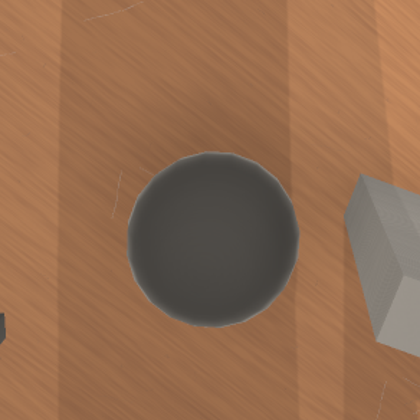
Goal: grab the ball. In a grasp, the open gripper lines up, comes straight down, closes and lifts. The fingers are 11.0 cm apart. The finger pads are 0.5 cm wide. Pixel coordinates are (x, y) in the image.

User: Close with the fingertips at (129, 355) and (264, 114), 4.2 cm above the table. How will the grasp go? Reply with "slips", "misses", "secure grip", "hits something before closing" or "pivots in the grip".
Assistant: secure grip
